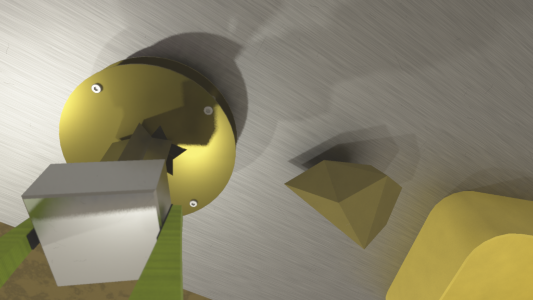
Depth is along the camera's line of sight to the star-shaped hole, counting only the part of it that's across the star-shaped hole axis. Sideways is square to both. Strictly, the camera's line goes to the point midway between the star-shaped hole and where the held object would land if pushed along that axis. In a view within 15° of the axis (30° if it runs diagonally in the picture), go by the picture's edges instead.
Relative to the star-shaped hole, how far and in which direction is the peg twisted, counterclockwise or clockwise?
It's twisted 12° counterclockwise.
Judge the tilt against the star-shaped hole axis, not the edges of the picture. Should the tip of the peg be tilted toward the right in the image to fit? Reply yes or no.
yes
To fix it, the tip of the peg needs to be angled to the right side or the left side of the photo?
It needs to be angled to the right side.
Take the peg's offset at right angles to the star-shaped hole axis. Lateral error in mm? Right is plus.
-9 mm
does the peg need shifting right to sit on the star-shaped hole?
yes
